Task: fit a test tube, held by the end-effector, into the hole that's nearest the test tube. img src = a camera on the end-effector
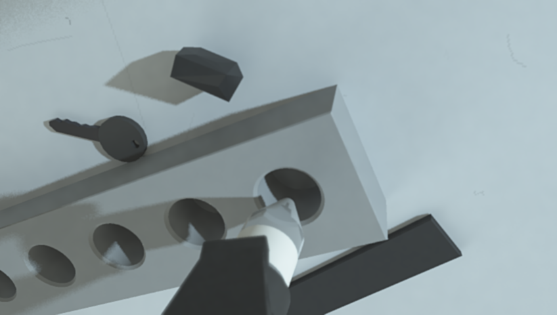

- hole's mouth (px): (288, 198)
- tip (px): (287, 203)
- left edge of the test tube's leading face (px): (281, 201)
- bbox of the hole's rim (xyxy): [256, 169, 321, 224]
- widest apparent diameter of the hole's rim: 65 px
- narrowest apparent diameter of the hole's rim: 53 px
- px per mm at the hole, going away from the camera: 2.2
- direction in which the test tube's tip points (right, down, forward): [0.27, -0.46, 0.85]
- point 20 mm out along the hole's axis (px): (278, 232)
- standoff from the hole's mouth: 2.3 mm
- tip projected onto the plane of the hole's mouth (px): (288, 200)
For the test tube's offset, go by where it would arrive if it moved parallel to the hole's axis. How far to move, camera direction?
0.9 mm toward the camera.
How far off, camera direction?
0.9 mm too far from the camera.
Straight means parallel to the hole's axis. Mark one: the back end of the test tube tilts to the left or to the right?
left
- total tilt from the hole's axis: 5°
